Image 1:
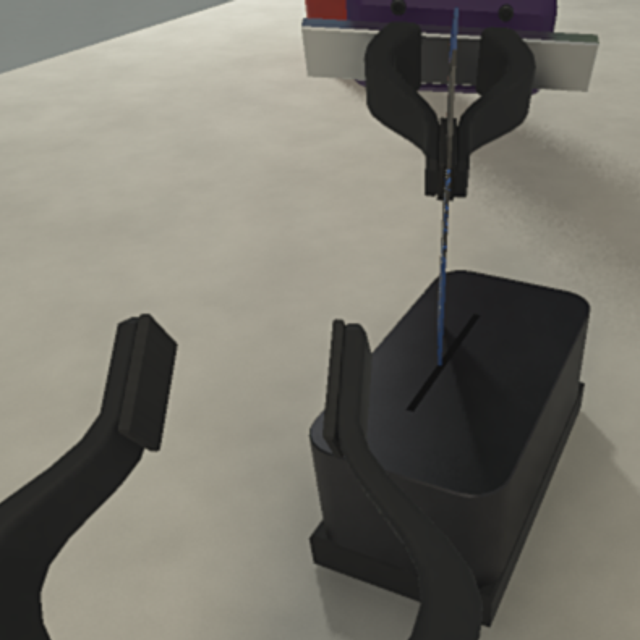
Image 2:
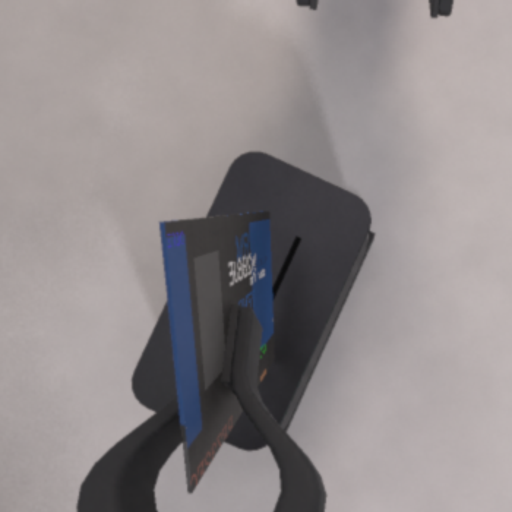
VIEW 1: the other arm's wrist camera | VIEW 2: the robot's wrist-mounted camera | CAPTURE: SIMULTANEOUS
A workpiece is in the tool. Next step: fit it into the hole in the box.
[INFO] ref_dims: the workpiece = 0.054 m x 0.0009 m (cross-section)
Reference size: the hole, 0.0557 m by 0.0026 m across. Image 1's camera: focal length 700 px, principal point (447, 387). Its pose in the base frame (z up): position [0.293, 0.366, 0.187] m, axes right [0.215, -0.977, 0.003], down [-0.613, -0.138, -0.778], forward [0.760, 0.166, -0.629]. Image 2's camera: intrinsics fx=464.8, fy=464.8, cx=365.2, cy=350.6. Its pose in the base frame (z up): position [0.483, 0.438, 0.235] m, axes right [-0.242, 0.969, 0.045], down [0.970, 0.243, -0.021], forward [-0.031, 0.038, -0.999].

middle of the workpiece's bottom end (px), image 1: (439, 338)
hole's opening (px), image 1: (446, 358)
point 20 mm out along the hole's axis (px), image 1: (446, 305)
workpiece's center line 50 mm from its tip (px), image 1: (447, 167)
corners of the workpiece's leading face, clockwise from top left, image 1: (437, 318), (440, 318), (441, 364), (437, 364)
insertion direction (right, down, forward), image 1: [0.00, 0.78, 0.63]
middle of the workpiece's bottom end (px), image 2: (271, 288)
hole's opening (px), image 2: (269, 302)
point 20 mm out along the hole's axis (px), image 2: (259, 294)
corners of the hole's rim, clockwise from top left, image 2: (296, 235), (302, 238), (242, 369), (235, 366)
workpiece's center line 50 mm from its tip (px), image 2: (231, 322)
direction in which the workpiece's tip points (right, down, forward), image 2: [0.01, -0.31, 0.95]
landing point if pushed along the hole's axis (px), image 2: (275, 292)
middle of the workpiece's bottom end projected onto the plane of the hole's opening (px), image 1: (439, 365)

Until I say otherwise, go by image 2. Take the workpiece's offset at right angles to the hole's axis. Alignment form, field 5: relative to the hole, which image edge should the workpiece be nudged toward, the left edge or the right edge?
Left edge

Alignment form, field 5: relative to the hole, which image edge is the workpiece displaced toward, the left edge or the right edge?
Right edge

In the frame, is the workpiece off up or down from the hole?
up

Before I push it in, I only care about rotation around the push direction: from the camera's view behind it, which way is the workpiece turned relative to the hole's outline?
Counterclockwise

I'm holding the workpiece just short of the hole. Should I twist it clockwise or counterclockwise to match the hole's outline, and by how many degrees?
Clockwise, 23 degrees.

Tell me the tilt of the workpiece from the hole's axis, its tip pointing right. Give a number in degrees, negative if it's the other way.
+3

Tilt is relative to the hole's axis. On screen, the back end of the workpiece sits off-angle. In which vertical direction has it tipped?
Down

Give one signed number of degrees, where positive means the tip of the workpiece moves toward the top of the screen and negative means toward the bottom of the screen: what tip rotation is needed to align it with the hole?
-19

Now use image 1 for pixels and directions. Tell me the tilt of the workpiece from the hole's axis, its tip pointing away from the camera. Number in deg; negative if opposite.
-19

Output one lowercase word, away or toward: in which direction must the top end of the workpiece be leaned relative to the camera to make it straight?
toward
